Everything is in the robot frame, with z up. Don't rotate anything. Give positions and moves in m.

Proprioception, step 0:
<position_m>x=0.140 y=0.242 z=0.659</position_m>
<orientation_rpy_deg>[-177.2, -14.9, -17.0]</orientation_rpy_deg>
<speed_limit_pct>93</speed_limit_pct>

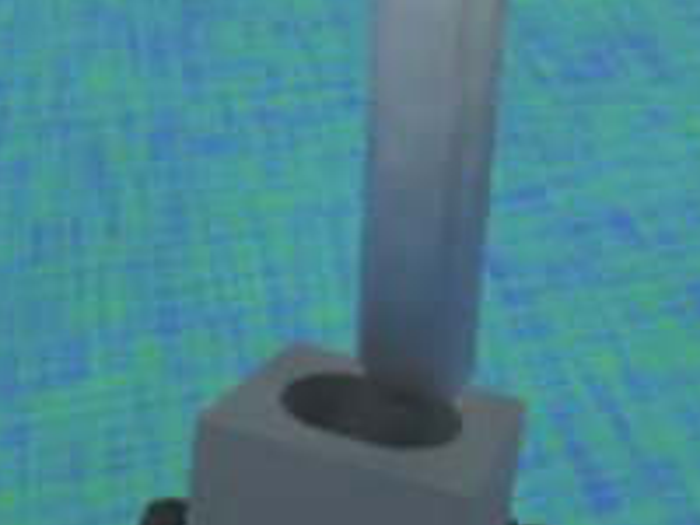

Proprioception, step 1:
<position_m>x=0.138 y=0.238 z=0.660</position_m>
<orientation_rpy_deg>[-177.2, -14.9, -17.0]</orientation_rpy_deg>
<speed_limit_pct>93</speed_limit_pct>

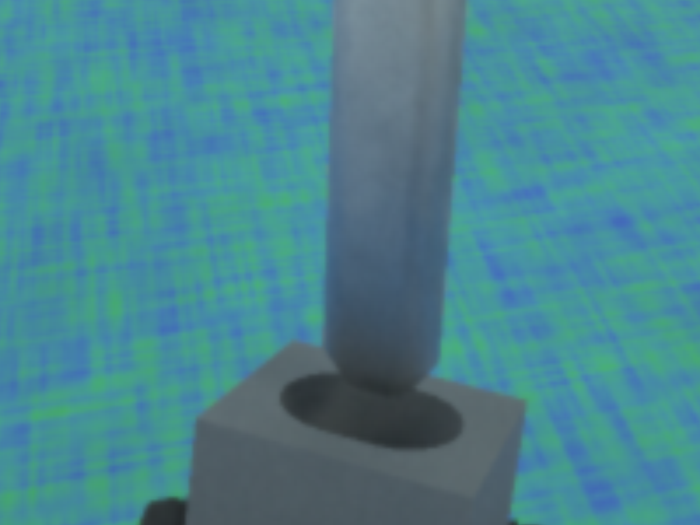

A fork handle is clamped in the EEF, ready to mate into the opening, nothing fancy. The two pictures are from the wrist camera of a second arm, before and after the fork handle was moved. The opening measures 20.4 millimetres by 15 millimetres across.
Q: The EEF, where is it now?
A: x=0.138 y=0.238 z=0.660
